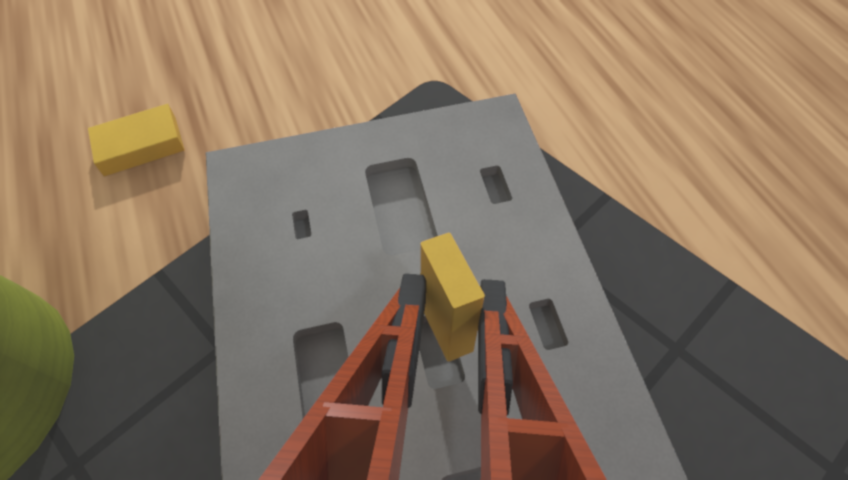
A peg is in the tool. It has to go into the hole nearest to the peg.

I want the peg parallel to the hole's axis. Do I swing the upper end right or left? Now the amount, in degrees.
Left, 2 degrees
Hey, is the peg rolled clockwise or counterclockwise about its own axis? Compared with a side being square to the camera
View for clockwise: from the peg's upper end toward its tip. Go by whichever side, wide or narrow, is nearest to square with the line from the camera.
Counterclockwise
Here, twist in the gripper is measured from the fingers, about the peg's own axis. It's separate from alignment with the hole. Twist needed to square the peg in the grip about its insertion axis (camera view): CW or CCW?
CW
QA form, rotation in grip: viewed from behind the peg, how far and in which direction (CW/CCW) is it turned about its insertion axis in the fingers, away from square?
28° CCW
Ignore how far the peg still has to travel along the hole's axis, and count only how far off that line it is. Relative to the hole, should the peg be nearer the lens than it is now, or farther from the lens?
Nearer
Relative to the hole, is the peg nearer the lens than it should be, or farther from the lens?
Farther
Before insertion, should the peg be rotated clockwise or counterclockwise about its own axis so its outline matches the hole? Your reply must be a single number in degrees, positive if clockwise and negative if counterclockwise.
10
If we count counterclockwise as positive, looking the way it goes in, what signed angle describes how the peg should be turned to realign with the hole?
-10°
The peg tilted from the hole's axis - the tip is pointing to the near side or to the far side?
Near side
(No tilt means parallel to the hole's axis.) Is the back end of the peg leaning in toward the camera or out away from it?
away
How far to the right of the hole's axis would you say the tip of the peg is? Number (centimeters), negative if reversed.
0.21
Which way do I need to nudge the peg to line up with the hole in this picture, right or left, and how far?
Left, 2.1 mm
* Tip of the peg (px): (446, 326)
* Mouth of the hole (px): (438, 349)
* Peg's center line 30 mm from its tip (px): (451, 269)
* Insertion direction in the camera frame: [0.03, 0.54, 0.84]
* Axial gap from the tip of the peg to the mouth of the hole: 0.94 cm
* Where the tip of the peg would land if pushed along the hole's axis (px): (445, 339)
